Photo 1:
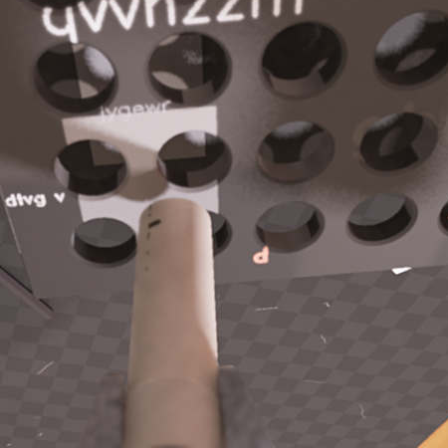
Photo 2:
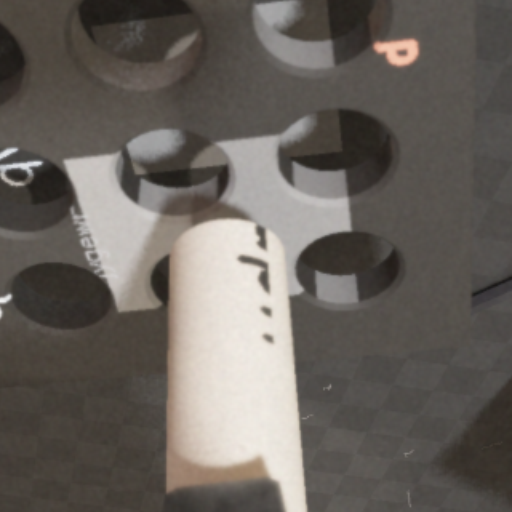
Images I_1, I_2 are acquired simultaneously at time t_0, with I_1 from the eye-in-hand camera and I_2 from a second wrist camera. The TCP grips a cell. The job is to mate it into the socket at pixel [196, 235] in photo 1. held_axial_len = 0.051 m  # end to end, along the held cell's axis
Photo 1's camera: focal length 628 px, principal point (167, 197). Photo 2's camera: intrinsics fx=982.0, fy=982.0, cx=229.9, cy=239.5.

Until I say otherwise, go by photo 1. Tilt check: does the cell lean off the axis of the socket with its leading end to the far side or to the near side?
near side
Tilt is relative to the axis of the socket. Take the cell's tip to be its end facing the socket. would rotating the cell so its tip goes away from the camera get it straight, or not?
yes
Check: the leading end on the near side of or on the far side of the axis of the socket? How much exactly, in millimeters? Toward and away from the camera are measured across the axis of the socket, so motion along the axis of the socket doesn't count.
near side, 15 mm
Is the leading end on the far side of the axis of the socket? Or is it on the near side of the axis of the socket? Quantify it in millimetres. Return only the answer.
near side, 15 mm
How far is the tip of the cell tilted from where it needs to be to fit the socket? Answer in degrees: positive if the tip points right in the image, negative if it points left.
+4.1°
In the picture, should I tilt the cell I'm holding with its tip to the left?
Yes
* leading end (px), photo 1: (174, 222)
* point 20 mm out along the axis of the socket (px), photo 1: (204, 304)
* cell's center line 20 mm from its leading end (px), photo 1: (173, 302)
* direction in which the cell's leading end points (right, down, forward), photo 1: [0.02, -0.68, 0.74]
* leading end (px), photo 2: (227, 256)
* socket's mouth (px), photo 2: (335, 159)
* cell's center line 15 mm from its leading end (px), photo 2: (230, 355)
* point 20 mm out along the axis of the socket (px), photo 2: (346, 274)
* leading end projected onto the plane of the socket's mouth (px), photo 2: (228, 199)
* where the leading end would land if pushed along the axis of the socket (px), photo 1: (171, 188)
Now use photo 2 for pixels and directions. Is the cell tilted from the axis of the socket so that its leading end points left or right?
left
